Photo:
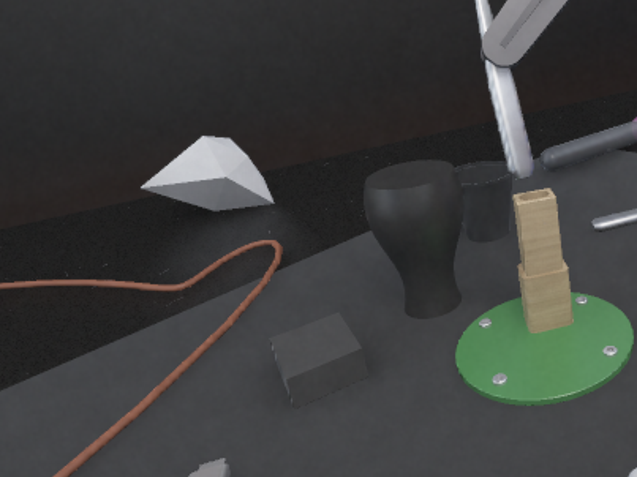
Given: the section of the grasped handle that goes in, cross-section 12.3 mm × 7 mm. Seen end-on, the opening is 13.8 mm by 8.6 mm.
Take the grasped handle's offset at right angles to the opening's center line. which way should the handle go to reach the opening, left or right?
right
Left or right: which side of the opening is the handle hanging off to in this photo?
left
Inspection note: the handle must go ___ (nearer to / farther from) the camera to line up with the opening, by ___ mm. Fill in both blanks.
Farther from, 5.2 mm
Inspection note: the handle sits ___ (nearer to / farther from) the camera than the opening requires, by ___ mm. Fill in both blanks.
Nearer to, 5.2 mm
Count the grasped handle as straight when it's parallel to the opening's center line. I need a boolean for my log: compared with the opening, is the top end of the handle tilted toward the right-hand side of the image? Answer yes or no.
no
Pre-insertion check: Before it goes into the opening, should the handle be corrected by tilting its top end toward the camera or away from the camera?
Its top end should be tilted 22° toward the camera.
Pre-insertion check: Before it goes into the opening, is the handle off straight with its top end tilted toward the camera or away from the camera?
Its top end is tilted 22° away from the camera.
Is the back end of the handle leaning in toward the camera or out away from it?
away
